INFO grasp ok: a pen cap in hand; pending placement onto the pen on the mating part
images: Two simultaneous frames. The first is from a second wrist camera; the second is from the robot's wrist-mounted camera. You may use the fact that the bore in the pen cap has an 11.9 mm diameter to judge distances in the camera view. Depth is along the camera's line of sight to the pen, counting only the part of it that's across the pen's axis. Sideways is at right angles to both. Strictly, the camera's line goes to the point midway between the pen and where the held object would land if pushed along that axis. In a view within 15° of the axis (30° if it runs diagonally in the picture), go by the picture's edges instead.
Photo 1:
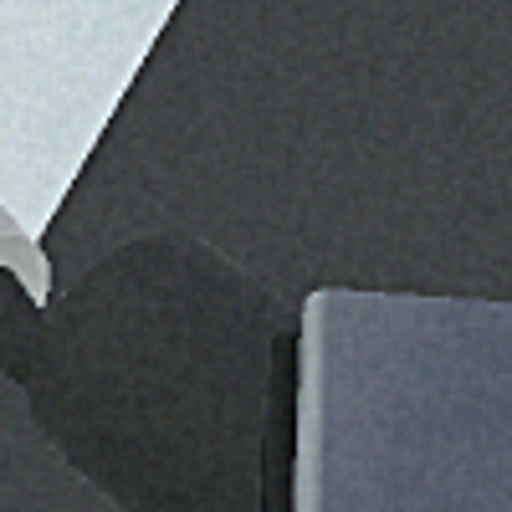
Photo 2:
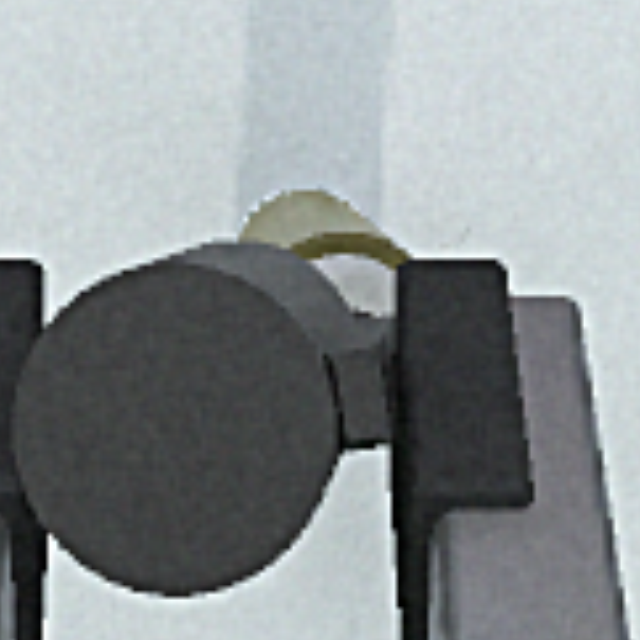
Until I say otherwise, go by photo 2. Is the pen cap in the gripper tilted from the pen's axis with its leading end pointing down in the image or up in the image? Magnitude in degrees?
1° down
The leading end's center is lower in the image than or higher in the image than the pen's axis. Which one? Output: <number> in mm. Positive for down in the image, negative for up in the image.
-0.4
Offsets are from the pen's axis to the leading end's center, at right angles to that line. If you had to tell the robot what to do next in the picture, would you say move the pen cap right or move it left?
I'd say move it right.
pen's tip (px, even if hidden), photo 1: (61, 385)
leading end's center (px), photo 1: (133, 346)
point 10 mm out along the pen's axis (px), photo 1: (153, 482)
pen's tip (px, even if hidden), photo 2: (361, 367)
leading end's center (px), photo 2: (238, 369)
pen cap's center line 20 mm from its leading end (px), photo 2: (210, 394)
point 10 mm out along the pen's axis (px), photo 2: (369, 382)
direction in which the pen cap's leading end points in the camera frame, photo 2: [0.11, 0.17, 0.98]
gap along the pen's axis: 6.6 mm
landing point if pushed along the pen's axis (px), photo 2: (237, 359)
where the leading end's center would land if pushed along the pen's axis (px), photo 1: (72, 285)
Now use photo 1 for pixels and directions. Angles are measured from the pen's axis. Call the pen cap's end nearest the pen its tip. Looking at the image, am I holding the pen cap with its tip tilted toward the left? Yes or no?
Yes
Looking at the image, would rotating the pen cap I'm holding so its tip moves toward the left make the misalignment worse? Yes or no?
Yes
